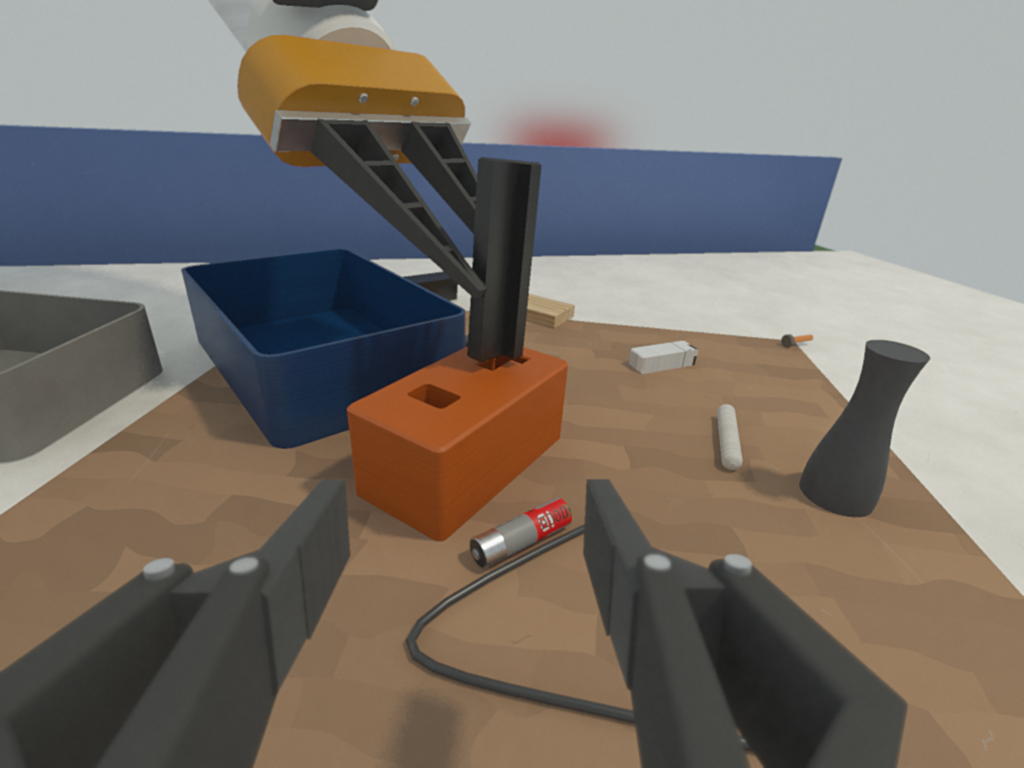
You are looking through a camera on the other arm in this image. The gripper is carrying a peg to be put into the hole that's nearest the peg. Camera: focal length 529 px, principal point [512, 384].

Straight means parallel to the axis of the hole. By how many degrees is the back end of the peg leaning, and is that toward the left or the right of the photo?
2.0°, toward the right.
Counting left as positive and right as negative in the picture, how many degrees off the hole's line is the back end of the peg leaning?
-2.0°
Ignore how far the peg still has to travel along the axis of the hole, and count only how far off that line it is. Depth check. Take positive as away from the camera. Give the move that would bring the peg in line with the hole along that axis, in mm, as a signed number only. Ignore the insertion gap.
+7
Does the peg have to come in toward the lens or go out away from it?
out
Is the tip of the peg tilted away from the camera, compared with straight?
No
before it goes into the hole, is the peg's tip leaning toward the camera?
yes
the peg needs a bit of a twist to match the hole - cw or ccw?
ccw
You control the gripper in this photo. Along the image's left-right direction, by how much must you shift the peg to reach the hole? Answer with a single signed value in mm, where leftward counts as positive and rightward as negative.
-5 mm
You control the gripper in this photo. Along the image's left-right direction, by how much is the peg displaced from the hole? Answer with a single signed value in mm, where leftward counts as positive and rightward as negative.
+5 mm
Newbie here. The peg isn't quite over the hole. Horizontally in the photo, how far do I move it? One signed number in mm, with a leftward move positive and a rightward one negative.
-5 mm
